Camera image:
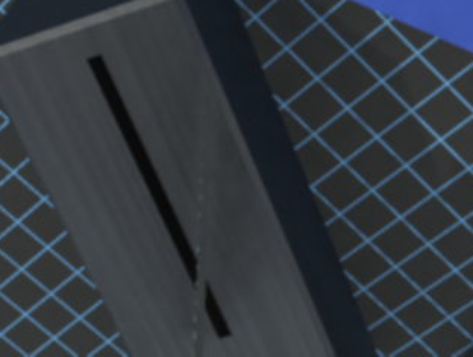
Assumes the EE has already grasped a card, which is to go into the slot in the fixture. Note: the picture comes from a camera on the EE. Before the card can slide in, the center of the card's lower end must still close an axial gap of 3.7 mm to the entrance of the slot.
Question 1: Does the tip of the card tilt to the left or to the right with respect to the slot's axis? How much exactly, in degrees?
4° left
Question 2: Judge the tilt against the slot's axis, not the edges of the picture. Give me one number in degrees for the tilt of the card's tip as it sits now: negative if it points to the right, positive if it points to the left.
+4°
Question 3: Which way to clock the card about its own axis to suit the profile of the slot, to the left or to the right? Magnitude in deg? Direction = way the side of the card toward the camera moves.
24° left
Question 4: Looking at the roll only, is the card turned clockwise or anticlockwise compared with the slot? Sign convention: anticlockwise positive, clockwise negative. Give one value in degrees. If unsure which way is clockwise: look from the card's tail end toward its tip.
-24
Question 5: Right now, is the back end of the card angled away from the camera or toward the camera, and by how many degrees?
Away from the camera, 3 degrees
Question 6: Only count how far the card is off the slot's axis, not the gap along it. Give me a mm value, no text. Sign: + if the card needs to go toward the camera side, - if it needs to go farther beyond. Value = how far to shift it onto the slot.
1.7
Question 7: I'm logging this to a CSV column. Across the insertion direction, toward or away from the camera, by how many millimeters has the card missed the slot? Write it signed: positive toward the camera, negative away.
-1.7
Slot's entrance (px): (163,205)
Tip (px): (201,235)
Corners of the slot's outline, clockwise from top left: (86,58), (101,54), (232,335), (218,338)
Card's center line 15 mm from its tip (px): (198,306)
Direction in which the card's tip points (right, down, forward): [0.03, -0.42, 0.91]
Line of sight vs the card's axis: 40°
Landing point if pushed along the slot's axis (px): (203,221)
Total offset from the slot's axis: 0.0069 m
